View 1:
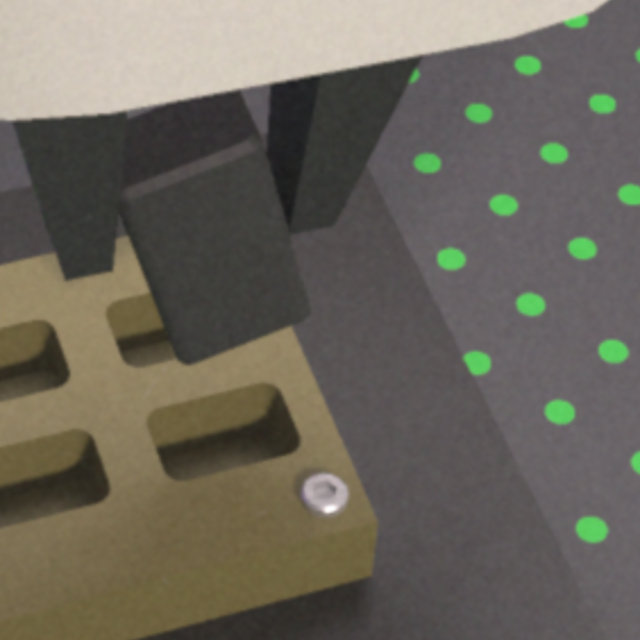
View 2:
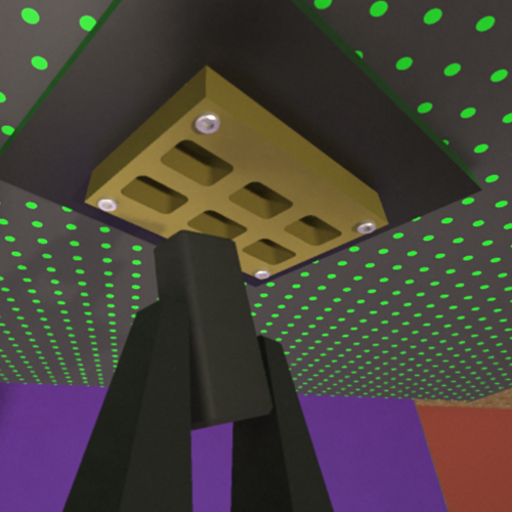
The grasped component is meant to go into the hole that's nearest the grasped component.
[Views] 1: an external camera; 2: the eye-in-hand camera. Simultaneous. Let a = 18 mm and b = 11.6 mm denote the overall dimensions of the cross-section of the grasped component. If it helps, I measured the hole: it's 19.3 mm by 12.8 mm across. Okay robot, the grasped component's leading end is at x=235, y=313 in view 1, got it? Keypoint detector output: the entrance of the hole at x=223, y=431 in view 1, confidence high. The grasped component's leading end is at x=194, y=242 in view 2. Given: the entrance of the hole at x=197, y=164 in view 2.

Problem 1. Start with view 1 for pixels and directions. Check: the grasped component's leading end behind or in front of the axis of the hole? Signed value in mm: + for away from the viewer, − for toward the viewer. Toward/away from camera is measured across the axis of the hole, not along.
-0.5

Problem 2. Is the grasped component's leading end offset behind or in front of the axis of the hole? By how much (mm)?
in front, 0.5 mm

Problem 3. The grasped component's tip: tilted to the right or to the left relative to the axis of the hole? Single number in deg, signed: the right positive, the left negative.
12

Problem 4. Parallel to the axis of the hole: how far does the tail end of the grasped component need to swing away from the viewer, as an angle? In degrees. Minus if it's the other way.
5

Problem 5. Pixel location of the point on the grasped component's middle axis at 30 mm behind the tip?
x=184, y=165

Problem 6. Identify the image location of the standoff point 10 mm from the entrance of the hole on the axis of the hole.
x=224, y=385

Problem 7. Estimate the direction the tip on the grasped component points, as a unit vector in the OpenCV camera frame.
[0.21, 0.57, 0.80]

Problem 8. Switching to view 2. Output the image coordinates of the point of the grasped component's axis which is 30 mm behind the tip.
x=219, y=389

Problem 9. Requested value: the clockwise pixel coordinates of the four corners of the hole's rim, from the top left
x=156, y=160, x=185, y=136, x=237, y=168, x=207, y=188

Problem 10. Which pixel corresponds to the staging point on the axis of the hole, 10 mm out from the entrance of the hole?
x=196, y=193

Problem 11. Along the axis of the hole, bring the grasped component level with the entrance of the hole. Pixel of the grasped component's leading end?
x=196, y=161

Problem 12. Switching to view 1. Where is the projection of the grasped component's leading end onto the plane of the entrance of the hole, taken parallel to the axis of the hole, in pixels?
x=232, y=434
